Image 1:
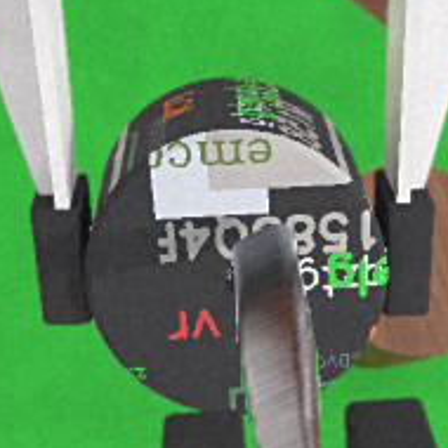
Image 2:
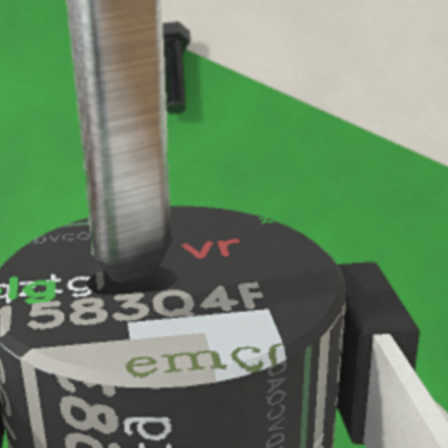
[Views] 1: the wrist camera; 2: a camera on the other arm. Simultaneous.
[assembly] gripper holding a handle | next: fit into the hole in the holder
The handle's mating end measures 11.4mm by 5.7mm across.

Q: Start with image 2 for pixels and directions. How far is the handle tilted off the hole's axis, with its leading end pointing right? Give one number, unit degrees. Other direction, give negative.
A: 0.0
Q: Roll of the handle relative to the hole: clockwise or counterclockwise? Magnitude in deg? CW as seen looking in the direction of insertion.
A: counterclockwise, 21.7°
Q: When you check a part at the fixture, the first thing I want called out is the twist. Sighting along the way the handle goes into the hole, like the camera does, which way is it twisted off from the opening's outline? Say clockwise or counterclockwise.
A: counterclockwise
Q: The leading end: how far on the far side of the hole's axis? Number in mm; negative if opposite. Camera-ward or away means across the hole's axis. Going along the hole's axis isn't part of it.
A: -9.9
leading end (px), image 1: [262, 238]
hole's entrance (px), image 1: [264, 278]
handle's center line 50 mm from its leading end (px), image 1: [278, 360]
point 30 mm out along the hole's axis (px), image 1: [272, 347]
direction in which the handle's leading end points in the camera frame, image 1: [-0.10, -0.51, 0.85]
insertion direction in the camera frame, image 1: [-0.10, -0.51, 0.85]
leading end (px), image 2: [134, 272]
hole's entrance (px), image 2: [131, 280]
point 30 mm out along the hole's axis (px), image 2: [116, 80]
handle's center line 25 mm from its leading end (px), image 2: [121, 91]
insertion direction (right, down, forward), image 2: [0.05, 0.84, 0.55]
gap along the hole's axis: 6.4 mm
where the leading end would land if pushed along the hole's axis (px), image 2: [137, 313]
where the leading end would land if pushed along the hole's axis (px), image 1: [261, 226]
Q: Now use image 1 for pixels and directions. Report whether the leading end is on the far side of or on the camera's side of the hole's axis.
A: camera's side
